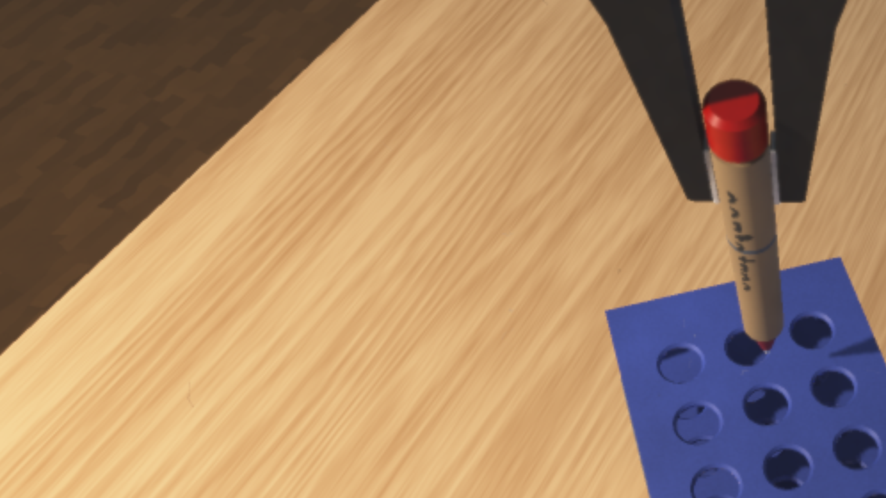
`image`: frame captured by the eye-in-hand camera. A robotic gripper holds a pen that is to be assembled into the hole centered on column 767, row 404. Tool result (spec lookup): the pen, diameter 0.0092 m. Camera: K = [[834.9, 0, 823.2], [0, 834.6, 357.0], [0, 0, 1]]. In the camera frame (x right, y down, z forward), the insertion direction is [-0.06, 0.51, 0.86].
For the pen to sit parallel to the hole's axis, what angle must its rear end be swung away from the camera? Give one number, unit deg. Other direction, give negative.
9.1
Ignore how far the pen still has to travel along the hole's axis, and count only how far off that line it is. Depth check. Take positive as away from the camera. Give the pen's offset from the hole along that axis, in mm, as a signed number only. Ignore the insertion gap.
+7.7
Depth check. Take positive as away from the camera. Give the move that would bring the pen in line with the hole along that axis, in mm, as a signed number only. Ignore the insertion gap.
-7.7
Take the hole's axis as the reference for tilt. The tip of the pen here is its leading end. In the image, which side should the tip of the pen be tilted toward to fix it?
Left
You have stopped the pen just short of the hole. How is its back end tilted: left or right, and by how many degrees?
Left, 3.1°
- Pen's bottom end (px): (767, 352)
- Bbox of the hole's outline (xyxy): [745, 385, 788, 423]
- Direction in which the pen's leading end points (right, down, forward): [-0.01, 0.37, 0.93]
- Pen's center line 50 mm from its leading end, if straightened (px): (769, 220)
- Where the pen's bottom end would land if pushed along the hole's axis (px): (767, 377)
